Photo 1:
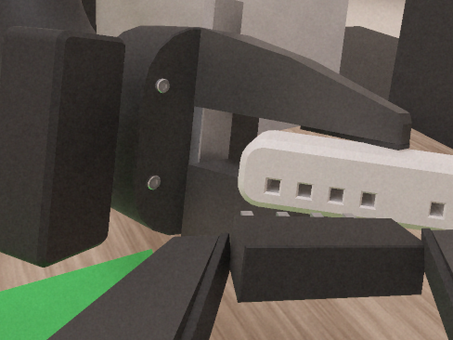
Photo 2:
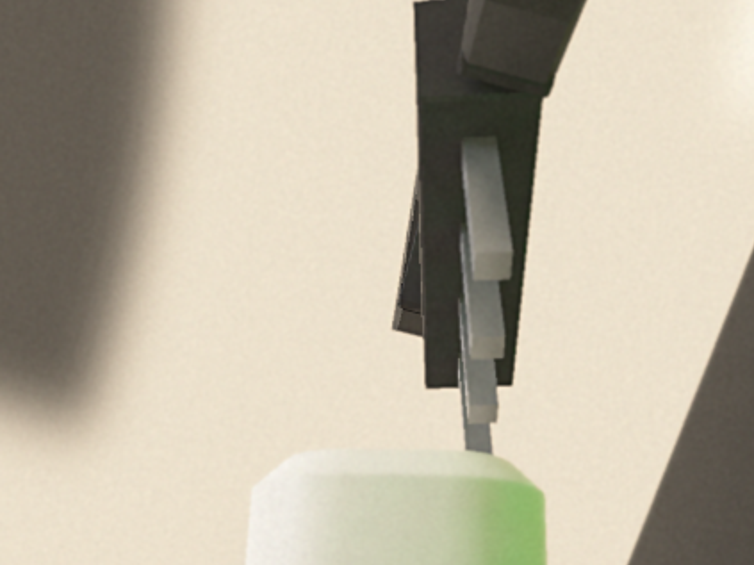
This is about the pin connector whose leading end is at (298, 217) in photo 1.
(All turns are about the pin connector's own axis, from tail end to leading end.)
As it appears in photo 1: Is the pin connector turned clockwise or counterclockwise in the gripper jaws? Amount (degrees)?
Clockwise, 9 deg
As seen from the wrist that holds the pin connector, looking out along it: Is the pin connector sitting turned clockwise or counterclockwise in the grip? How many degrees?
Clockwise, 9 deg
